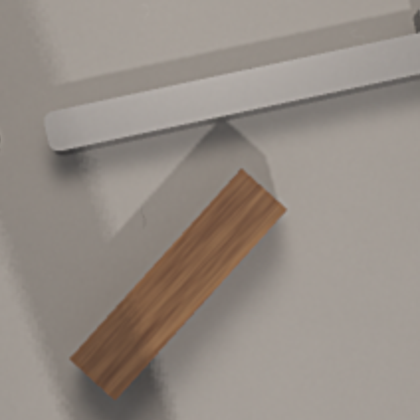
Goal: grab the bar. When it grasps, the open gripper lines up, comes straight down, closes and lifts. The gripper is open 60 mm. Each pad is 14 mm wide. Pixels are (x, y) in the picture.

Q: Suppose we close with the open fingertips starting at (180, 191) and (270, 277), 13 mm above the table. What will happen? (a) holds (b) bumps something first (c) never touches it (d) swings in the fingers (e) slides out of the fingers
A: a
